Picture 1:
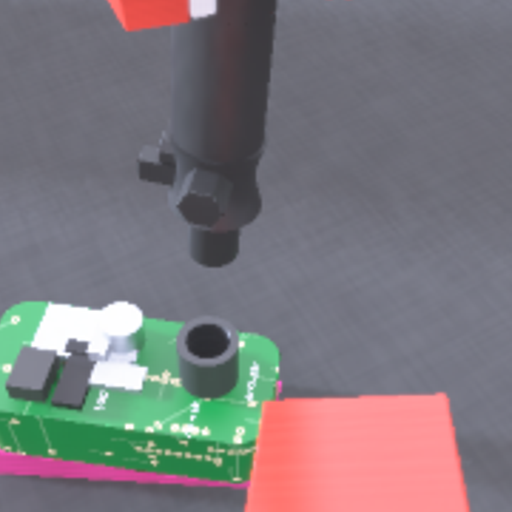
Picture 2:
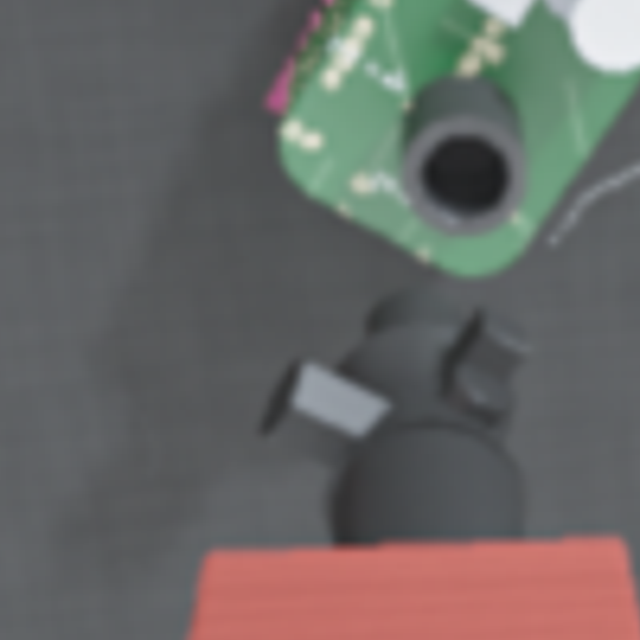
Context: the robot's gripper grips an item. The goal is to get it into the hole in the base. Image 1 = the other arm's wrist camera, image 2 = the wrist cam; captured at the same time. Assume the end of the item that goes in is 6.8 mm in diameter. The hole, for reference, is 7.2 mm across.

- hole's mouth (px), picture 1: (207, 340)
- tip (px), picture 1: (213, 250)
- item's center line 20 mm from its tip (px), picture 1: (218, 129)
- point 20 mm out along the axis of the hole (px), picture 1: (204, 259)
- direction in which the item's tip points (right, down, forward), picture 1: [-0.21, 0.63, 0.75]
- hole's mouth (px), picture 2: (465, 178)
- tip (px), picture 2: (414, 330)
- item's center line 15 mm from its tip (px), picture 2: (423, 460)
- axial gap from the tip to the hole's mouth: 26.2 mm
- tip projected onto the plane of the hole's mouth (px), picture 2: (412, 177)
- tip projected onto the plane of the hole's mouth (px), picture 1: (216, 360)

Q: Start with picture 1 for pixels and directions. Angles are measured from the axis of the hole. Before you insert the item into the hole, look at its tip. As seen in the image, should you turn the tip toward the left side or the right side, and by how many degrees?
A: The right side, 3.0 degrees

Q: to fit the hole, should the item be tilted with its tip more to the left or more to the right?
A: right

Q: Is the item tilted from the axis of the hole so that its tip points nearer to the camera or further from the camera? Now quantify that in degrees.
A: nearer, 2.5 degrees

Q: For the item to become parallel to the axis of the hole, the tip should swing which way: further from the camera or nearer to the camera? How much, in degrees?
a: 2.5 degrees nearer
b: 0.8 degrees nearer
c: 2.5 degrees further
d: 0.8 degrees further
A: c

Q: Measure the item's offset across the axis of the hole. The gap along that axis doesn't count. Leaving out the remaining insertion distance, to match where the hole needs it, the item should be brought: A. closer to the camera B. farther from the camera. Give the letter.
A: B
